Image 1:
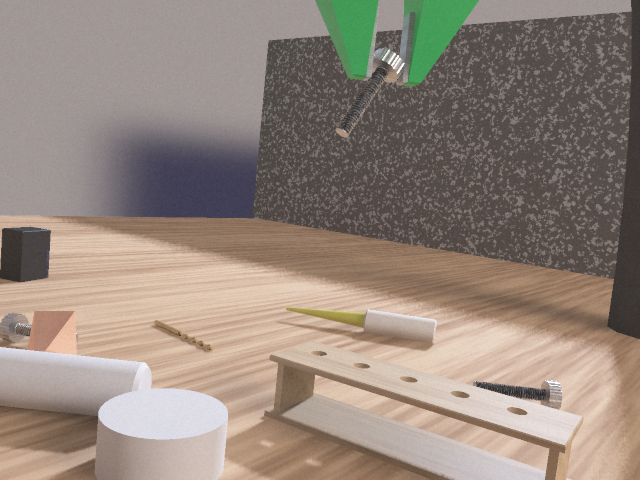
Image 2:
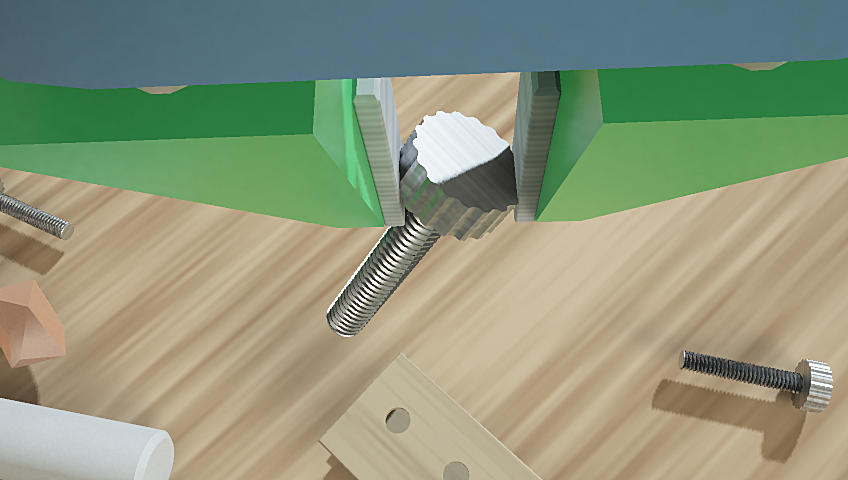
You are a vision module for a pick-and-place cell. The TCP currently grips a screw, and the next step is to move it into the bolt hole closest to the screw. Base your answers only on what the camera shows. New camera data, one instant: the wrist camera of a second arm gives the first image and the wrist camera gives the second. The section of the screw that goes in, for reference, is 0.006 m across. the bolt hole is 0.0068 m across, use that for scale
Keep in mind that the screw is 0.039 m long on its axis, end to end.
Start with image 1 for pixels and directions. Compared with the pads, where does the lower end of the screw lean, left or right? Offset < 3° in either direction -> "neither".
Left

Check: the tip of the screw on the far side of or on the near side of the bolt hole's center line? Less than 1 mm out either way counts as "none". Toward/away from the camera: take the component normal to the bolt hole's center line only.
Far side

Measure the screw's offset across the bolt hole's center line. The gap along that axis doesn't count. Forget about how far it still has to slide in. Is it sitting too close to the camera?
No

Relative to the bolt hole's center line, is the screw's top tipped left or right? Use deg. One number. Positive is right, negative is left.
25.8

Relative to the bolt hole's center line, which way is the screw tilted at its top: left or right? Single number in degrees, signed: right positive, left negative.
25.8

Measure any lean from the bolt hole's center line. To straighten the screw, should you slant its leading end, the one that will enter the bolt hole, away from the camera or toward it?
away

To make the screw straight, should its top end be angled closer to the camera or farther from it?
It should be angled closer to the camera.
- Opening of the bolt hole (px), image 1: (319, 353)
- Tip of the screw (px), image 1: (341, 133)
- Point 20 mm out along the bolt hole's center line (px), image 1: (323, 306)
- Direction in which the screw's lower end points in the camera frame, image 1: [-0.53, 0.82, -0.23]
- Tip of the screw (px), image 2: (343, 320)
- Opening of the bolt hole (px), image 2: (397, 420)
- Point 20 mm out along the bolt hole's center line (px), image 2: (390, 407)
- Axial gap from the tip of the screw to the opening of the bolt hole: 91.1 mm
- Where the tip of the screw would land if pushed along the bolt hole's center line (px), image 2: (397, 415)
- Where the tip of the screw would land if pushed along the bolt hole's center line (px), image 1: (318, 352)
